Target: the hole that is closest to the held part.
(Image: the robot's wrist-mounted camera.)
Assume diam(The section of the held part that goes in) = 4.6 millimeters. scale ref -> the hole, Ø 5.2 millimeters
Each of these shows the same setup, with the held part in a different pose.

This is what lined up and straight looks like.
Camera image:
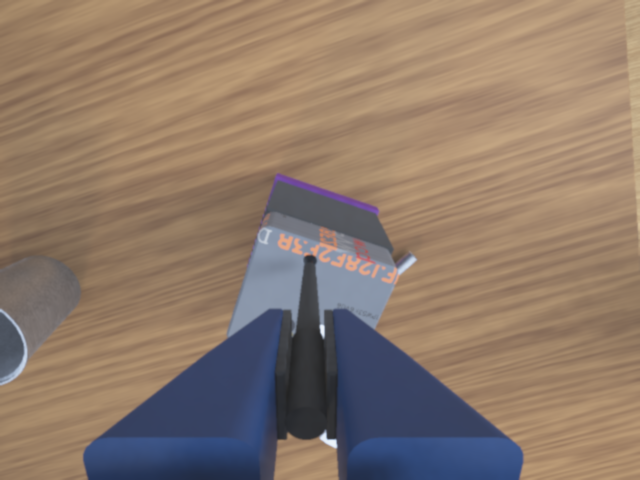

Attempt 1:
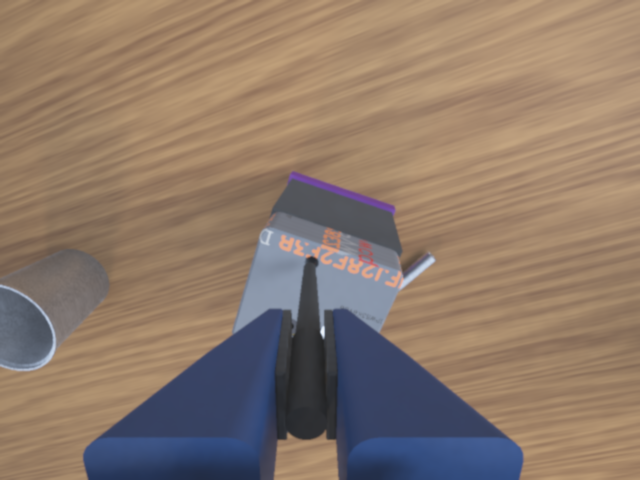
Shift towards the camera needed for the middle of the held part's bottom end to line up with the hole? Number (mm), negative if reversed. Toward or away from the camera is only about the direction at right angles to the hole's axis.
-0.2

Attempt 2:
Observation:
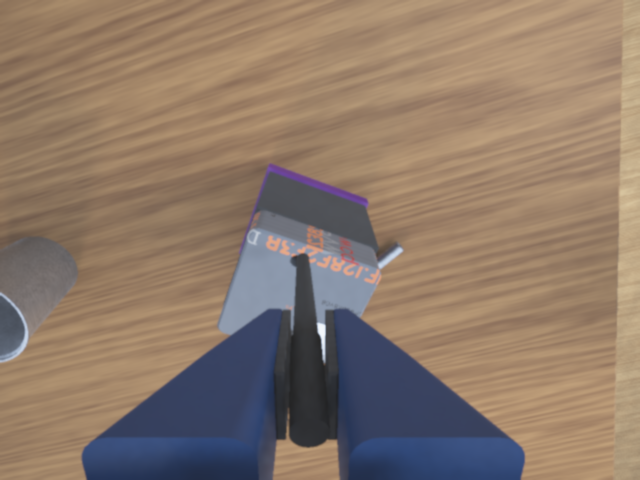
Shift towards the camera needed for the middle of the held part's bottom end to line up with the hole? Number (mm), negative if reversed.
-8.2
